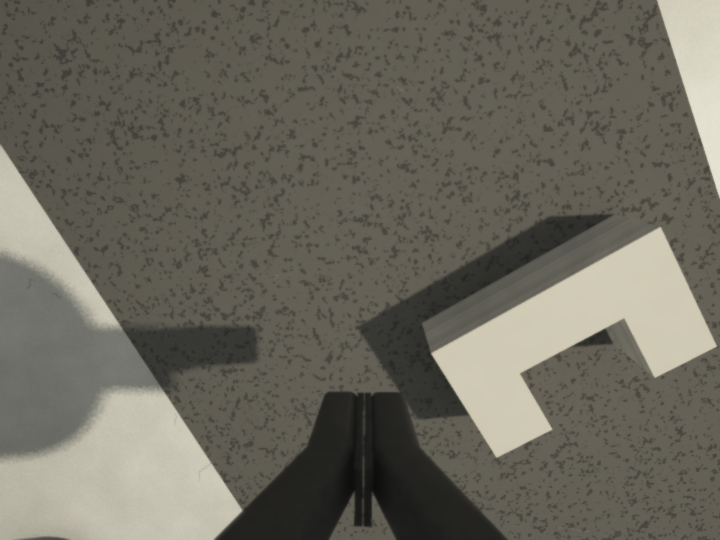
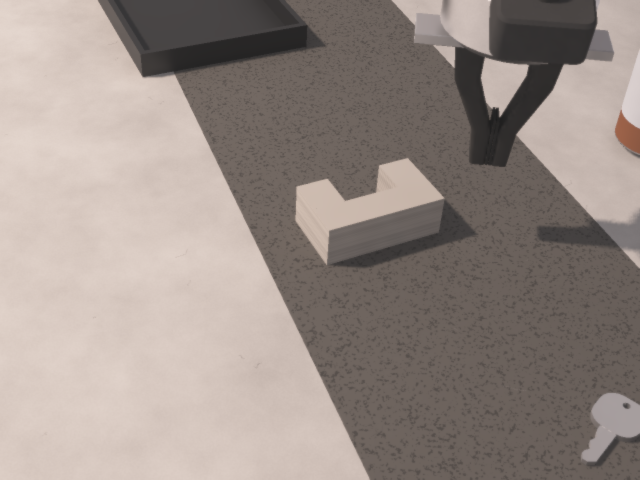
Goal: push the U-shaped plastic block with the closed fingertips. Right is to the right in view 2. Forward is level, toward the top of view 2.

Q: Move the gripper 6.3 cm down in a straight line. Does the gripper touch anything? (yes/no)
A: yes
